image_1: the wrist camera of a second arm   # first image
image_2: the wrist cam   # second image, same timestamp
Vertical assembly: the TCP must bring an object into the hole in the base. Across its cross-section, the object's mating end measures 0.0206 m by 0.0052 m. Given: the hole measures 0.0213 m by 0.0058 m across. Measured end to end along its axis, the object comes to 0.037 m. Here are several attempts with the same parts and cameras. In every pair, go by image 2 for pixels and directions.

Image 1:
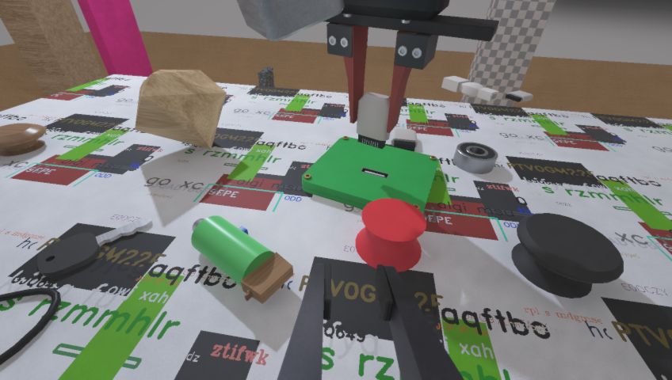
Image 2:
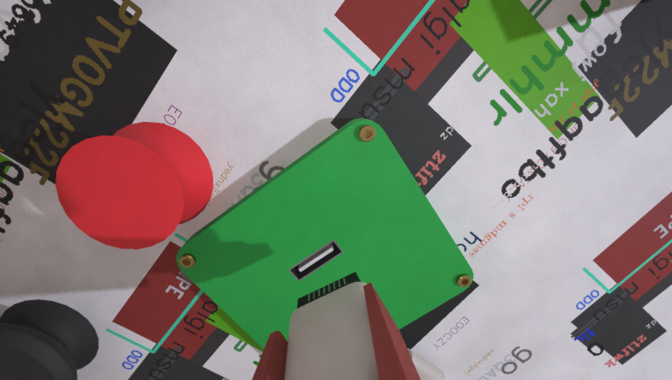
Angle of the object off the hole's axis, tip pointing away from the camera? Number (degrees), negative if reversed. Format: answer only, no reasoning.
0
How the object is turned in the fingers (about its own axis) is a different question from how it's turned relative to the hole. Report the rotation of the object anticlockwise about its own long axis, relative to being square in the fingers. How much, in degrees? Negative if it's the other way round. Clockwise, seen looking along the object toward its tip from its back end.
-3
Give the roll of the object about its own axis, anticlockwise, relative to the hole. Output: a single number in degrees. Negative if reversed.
-8

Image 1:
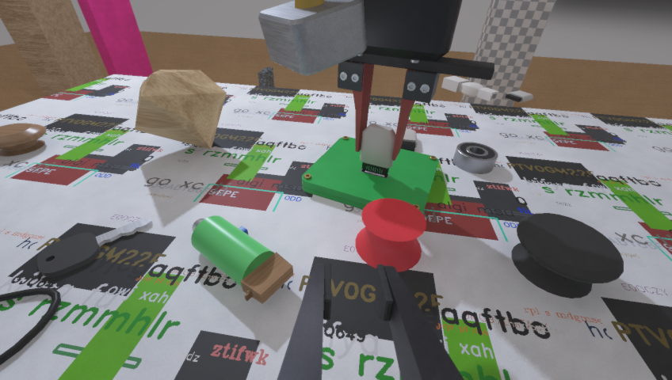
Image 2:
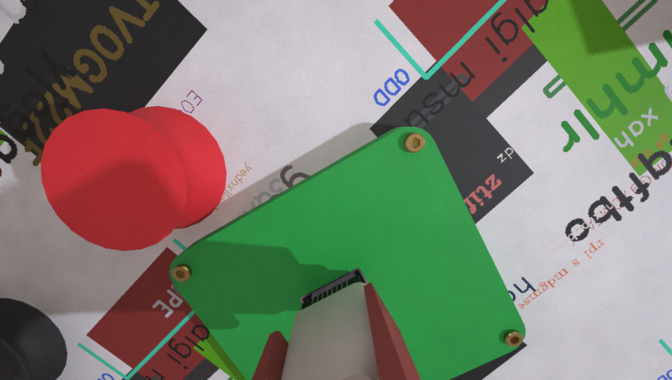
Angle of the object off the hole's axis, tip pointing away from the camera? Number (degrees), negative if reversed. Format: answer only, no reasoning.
0
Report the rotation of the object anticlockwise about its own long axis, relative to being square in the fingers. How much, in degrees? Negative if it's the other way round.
0
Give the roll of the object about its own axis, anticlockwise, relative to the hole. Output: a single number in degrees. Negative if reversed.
0
